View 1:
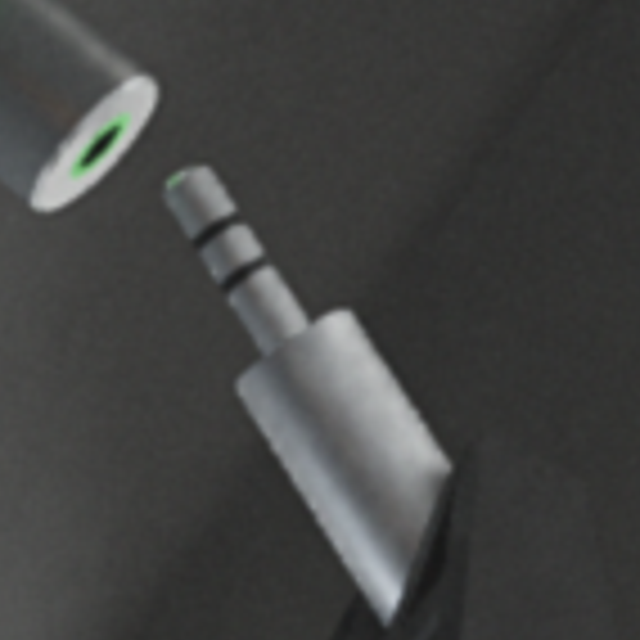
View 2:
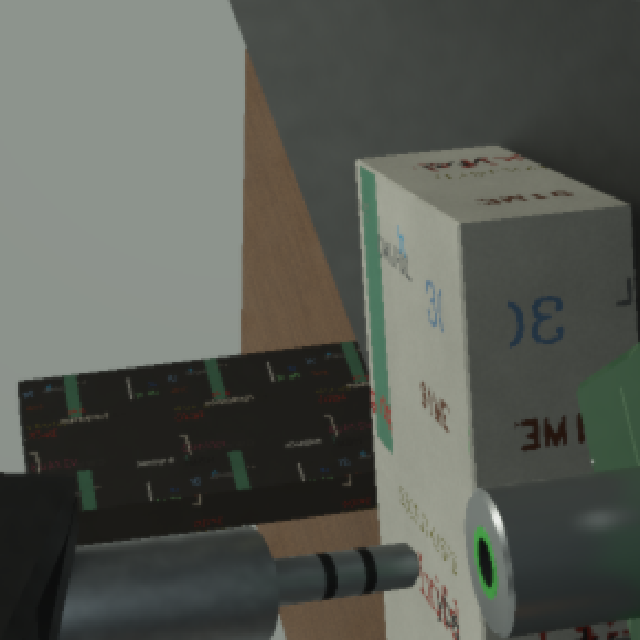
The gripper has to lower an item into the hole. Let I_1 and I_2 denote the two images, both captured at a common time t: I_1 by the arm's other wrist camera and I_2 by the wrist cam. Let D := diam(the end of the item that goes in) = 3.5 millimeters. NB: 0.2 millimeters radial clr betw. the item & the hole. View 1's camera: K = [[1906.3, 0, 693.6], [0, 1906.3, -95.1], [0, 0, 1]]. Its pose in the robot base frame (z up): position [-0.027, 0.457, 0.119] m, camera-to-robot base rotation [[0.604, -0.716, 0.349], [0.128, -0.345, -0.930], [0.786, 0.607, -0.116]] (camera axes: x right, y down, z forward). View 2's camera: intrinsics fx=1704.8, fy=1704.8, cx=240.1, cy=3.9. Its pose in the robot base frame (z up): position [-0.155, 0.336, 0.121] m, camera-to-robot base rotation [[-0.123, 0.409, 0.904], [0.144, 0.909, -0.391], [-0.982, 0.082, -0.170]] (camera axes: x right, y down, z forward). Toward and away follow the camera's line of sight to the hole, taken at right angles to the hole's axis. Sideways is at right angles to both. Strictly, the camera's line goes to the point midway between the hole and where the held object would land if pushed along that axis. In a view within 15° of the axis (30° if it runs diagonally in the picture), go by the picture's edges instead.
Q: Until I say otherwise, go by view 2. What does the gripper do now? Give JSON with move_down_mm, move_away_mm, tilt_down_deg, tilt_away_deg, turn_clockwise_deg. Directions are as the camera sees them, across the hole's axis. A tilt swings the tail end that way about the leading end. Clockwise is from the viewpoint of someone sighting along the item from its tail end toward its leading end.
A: {"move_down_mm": 0.7, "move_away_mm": -2.0, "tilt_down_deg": 0, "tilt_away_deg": 17, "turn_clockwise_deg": 0}
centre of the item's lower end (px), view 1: (183, 176)
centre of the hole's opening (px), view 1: (100, 146)
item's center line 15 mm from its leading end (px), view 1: (301, 361)
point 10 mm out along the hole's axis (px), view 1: (212, 239)
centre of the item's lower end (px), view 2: (411, 564)
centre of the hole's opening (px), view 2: (485, 562)
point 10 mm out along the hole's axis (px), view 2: (362, 580)
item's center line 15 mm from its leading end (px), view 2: (241, 587)
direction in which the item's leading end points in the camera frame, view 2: [0.90, 0.03, 0.43]
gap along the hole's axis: 5 mm
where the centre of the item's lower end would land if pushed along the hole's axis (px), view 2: (477, 555)
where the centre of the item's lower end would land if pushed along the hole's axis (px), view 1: (122, 126)
